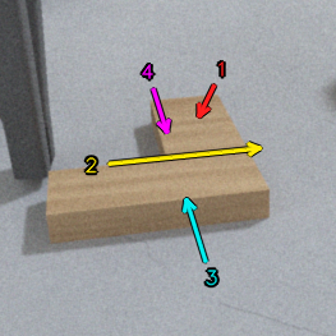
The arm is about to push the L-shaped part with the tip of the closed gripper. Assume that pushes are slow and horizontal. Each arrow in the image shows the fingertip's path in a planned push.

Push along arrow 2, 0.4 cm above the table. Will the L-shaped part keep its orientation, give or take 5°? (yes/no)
no
